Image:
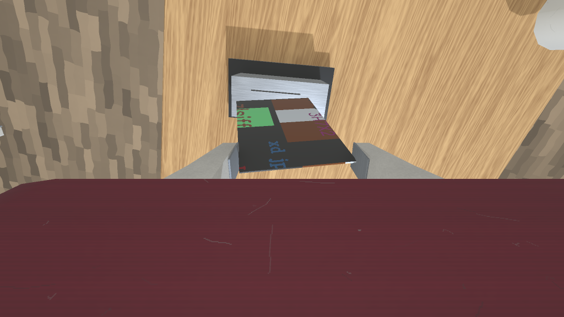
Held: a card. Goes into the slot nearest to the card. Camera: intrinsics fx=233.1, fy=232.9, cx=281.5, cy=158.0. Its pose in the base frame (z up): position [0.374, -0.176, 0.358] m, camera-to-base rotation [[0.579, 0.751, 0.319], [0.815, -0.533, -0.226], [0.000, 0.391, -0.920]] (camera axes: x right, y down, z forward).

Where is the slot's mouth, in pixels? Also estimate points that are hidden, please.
[275, 92]
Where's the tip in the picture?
[273, 99]
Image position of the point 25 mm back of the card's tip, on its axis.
[278, 113]
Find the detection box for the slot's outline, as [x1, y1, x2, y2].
[251, 89, 299, 94]
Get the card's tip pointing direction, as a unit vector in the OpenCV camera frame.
[-0.17, -0.56, 0.81]
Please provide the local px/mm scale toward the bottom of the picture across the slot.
0.9
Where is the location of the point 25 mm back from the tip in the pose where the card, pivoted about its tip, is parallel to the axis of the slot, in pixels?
[271, 105]
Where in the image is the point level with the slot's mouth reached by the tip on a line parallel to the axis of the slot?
[275, 87]
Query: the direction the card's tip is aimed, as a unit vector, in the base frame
[-0.26, -0.03, -0.97]
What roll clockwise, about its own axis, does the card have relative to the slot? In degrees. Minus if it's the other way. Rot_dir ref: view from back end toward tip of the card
-5
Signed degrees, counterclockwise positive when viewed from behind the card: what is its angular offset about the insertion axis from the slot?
+5
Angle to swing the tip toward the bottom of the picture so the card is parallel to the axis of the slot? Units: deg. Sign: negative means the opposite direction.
11
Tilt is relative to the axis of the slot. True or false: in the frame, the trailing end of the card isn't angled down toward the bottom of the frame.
False
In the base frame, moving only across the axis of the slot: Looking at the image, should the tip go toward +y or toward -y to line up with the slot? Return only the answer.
-y
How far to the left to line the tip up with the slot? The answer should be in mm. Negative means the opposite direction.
0.2
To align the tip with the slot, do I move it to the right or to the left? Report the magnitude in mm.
0.2 mm left
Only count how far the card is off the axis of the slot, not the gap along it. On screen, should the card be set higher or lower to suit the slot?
lower
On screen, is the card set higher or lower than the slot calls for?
higher
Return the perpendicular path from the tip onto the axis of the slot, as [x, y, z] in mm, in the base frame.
[4.4, -3.3, 0.0]
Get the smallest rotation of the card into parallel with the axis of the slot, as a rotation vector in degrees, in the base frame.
[2, -15, 0]
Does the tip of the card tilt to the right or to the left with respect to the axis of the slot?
Left
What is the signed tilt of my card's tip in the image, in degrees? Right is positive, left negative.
-10°
